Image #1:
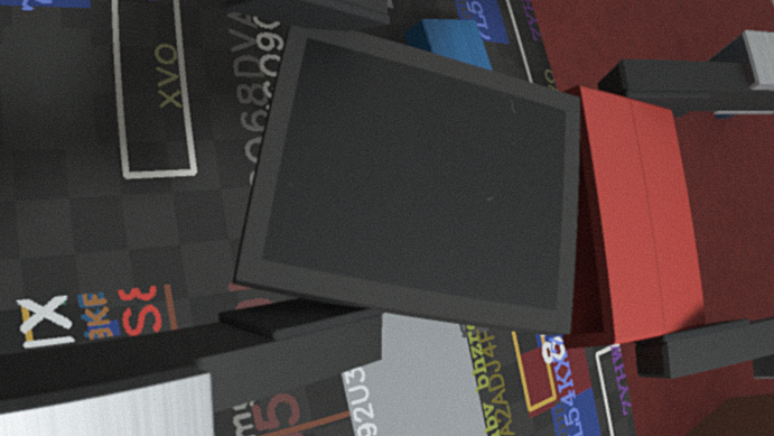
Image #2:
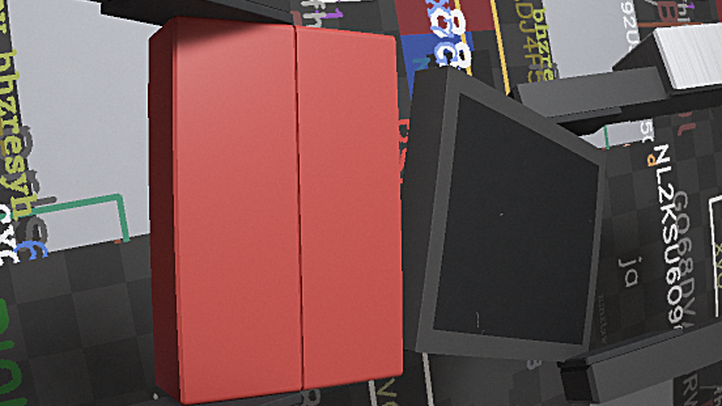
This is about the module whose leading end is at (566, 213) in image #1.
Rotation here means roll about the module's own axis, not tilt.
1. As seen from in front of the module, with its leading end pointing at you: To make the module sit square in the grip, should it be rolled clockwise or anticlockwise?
Anticlockwise
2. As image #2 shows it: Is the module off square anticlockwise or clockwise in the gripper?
Clockwise
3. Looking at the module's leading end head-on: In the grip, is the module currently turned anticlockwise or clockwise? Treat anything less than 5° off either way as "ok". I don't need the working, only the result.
Clockwise
